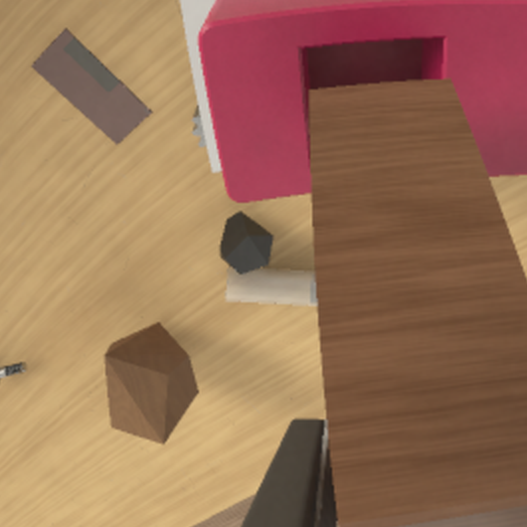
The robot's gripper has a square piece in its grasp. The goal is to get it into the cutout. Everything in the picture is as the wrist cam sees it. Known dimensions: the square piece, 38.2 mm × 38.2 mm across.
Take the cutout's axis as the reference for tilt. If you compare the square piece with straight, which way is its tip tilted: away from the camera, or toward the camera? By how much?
Toward the camera, 4 degrees

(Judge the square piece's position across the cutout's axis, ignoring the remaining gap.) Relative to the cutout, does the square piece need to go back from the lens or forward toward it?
Forward toward the lens, 3 mm.

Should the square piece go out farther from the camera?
No

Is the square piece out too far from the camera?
Yes
